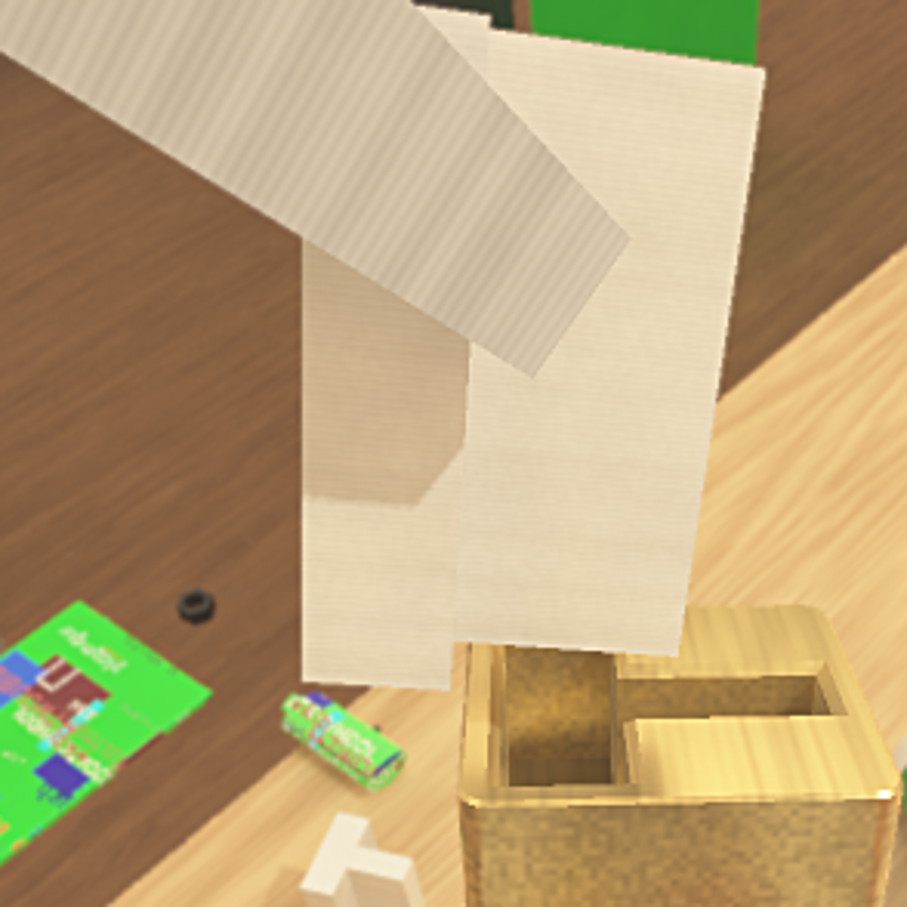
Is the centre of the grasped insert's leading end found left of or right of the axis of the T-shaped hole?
Left
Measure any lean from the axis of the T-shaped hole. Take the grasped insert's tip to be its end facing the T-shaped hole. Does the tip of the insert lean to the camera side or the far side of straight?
It leans to the camera side, by 7°.
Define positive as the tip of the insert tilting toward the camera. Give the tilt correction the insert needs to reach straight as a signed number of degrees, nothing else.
-7
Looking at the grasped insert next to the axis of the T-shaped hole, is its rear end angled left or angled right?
Right
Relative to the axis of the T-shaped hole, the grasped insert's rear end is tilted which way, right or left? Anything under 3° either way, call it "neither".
Right
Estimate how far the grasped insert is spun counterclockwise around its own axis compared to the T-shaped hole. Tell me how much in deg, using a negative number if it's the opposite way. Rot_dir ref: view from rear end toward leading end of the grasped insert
+3
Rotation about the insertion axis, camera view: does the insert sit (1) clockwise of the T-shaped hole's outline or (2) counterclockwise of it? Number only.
2
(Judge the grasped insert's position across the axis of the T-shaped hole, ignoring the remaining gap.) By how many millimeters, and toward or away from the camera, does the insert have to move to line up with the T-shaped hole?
5 mm away from the camera.
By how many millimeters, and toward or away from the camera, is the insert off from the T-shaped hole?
5 mm toward the camera.
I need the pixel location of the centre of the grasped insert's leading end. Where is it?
(497, 627)
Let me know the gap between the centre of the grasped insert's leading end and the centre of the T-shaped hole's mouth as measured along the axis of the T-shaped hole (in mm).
8 mm
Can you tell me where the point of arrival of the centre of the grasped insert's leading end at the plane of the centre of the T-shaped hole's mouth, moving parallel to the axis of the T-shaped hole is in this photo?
(502, 718)
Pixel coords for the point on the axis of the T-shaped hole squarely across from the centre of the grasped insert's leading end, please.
(667, 601)
